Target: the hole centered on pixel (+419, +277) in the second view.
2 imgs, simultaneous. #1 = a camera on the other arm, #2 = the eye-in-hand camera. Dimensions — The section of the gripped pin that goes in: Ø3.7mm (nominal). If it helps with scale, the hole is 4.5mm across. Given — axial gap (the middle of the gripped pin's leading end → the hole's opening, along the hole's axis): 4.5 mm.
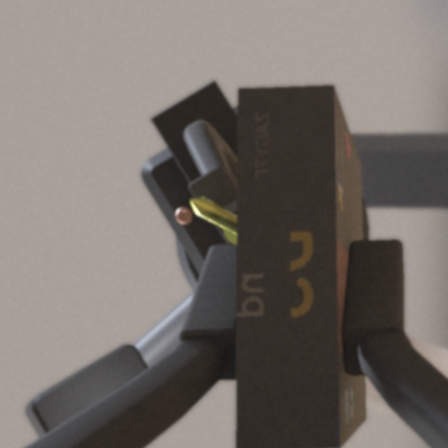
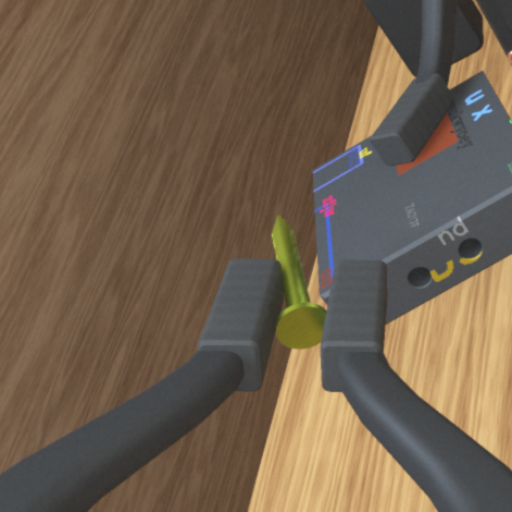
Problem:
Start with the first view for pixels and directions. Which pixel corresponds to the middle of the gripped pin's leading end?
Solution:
x=191, y=200
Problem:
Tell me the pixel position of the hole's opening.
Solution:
x=331, y=259
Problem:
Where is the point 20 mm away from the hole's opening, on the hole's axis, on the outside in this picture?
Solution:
x=340, y=268
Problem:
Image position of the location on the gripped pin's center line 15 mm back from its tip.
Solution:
x=218, y=215
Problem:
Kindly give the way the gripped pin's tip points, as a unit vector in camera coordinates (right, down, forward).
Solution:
[-0.15, -0.26, -0.95]
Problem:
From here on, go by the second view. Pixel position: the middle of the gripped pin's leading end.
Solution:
x=278, y=216
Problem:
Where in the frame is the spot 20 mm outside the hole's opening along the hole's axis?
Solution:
x=434, y=340
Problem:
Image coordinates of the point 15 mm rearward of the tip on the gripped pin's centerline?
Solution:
x=290, y=267
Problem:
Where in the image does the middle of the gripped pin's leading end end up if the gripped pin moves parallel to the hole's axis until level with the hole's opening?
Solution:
x=279, y=203
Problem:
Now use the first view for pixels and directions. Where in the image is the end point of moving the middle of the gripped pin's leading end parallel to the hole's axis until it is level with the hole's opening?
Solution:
x=185, y=196
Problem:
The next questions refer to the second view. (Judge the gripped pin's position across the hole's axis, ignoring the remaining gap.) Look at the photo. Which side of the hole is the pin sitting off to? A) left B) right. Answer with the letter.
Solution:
A
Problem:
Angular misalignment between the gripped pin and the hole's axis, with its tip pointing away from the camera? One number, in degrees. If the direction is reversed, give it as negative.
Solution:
-6
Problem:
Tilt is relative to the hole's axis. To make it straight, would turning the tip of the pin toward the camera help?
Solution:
No
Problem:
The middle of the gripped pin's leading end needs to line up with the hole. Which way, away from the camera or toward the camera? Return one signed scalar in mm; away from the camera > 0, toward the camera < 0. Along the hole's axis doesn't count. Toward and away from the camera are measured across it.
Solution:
+19.4
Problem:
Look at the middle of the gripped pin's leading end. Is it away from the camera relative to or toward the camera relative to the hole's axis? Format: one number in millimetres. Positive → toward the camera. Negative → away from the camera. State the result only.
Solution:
+19.4
